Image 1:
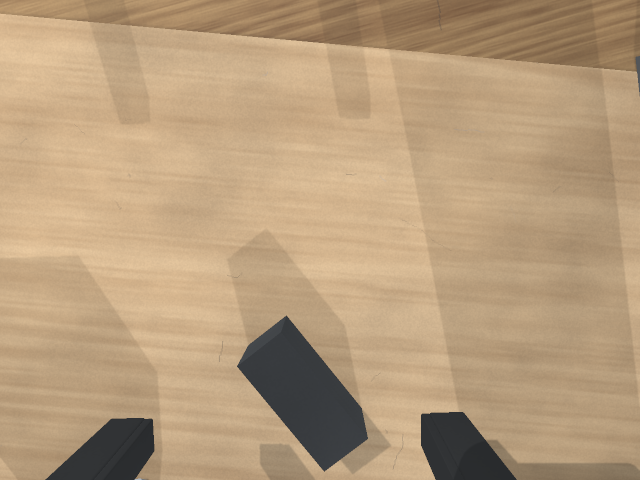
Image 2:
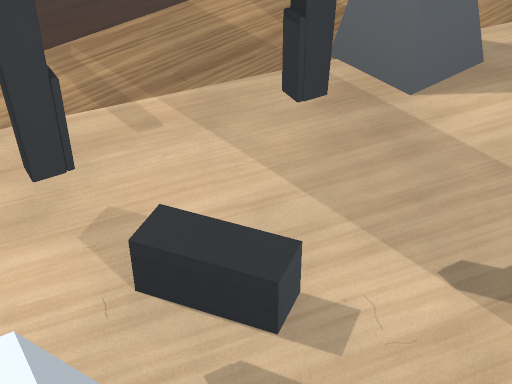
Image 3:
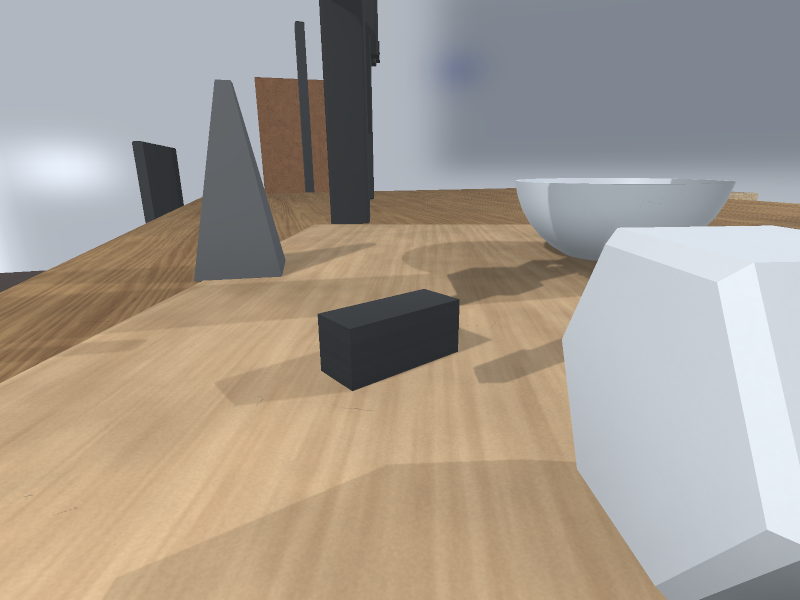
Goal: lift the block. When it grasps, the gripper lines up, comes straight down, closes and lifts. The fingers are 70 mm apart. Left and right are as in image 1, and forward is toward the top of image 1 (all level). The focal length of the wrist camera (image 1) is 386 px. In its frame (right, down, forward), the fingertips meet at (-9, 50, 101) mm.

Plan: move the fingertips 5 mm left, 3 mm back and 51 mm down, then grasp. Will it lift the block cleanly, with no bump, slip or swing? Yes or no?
Yes
